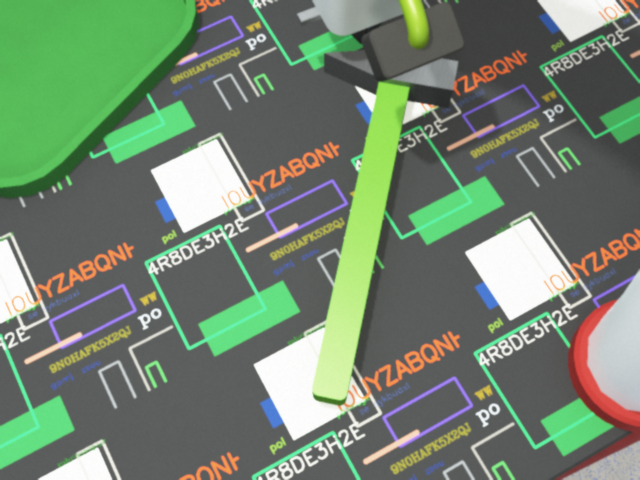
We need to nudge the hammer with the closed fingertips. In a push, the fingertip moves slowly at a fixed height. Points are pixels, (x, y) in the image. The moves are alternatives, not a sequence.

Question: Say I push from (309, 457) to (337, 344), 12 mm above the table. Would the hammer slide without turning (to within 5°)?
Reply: Yes

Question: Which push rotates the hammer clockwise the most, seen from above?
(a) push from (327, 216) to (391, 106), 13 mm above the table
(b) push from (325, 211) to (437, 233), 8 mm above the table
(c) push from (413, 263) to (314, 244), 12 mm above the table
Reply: (c)

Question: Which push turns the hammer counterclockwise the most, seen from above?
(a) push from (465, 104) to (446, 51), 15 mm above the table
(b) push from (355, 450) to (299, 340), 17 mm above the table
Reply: (a)
